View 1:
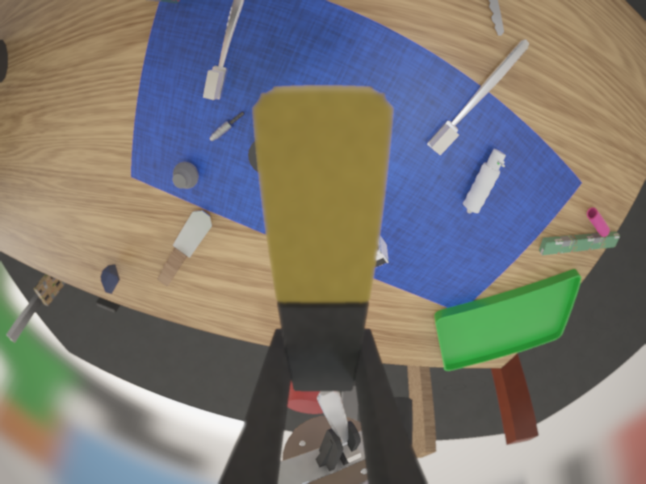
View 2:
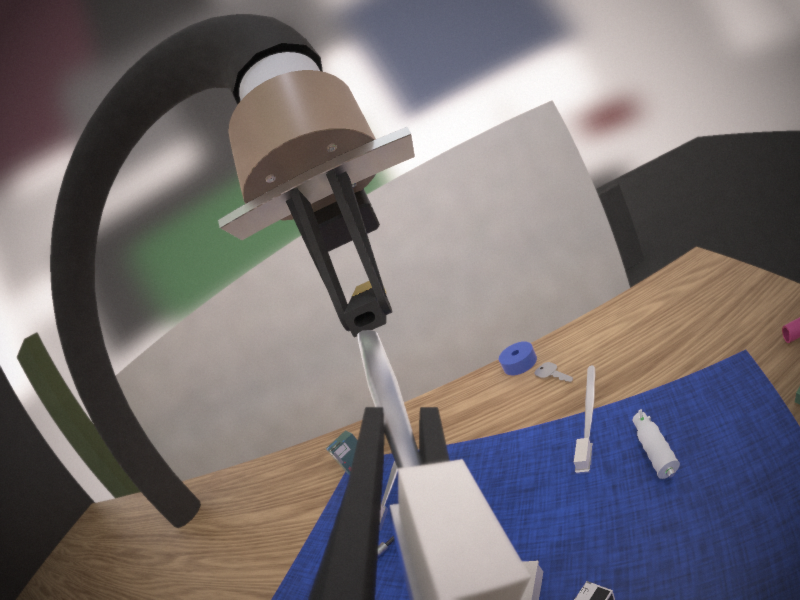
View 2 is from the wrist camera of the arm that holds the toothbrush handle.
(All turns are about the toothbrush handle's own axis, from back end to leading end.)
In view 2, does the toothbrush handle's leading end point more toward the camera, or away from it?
away
